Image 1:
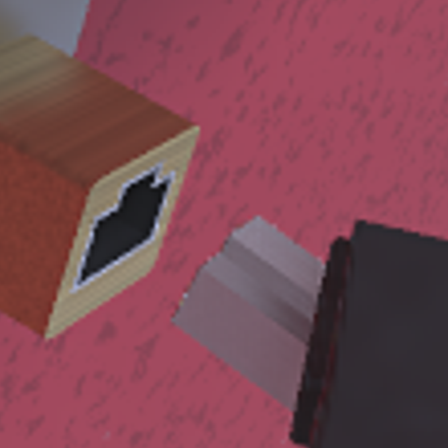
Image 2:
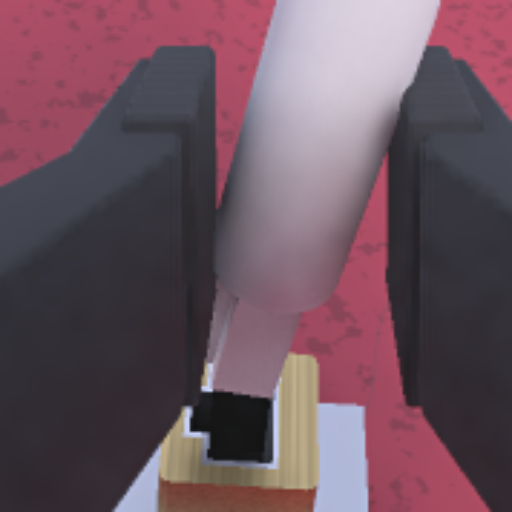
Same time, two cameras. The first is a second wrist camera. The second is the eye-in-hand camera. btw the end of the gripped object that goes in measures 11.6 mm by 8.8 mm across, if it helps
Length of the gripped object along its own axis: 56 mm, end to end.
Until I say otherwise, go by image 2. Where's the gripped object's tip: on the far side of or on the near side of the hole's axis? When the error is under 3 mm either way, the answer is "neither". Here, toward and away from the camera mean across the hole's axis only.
neither
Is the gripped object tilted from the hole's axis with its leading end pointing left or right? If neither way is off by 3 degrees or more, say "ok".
Left
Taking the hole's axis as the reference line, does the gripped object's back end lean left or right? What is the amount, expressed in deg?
8 degrees right
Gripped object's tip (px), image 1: (217, 268)
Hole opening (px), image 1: (125, 229)
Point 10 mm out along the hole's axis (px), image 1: (215, 281)
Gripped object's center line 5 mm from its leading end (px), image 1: (261, 300)
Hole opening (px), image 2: (242, 414)
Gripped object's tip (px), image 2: (243, 351)
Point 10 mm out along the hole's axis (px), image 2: (249, 354)
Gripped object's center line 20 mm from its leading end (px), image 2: (285, 221)
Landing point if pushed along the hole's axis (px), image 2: (237, 406)
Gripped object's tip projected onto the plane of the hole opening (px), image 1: (132, 220)
